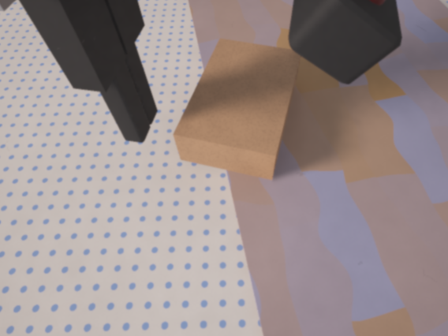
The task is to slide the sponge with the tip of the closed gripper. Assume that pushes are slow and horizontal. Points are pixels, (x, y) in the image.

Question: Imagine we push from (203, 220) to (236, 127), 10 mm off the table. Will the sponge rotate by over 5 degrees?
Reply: No.
